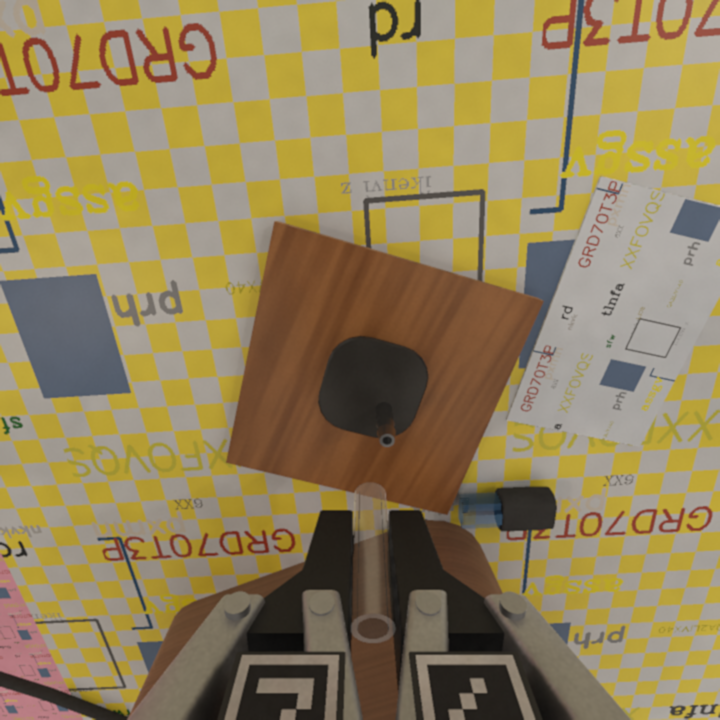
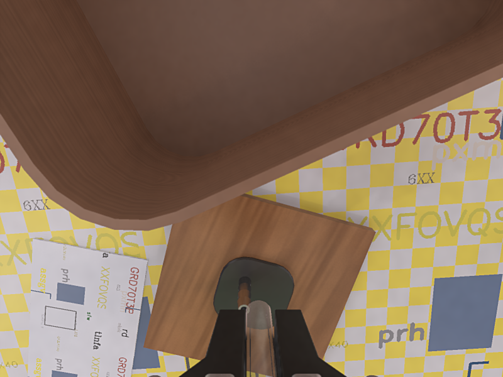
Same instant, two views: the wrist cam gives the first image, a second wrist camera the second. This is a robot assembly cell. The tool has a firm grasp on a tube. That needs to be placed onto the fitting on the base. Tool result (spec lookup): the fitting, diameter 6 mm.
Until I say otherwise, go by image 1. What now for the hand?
Tilt the tube's back end 3° toward the viewer, pivoting on its leading end. Shift the tube 6 mm to the right and 9 mm toward the viewer. Then guide it straight on.
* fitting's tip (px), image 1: (387, 440)
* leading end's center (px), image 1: (370, 494)
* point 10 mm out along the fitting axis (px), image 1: (389, 459)
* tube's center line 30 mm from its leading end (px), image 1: (372, 590)
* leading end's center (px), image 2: (258, 311)
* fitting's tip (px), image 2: (244, 309)
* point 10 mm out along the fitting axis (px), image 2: (243, 326)
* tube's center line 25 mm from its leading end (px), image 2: (260, 362)
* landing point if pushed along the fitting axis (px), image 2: (257, 289)
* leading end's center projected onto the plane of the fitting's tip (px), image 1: (369, 465)
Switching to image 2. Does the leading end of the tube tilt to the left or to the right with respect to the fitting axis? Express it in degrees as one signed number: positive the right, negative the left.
0
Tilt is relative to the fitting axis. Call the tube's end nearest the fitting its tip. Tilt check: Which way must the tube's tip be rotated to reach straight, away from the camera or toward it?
The tip must be rotated 3° toward the camera.
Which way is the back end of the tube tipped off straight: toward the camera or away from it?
The back end is tipped toward the camera.
